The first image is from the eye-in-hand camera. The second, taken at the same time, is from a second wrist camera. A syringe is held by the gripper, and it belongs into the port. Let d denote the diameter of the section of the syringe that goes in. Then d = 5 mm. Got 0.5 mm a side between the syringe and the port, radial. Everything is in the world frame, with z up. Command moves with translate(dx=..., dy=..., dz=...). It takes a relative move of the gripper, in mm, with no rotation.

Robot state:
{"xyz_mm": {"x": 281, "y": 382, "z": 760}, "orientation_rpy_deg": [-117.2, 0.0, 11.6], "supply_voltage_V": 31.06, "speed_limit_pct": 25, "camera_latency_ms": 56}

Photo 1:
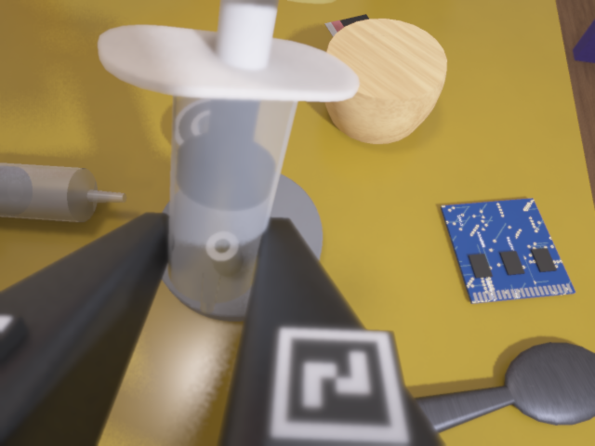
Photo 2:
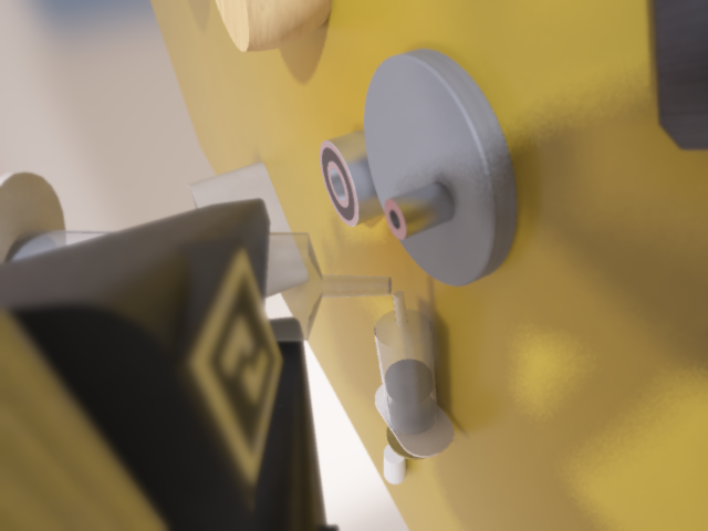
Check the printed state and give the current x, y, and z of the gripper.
{"x": 281, "y": 382, "z": 760}

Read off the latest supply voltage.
31.06 V
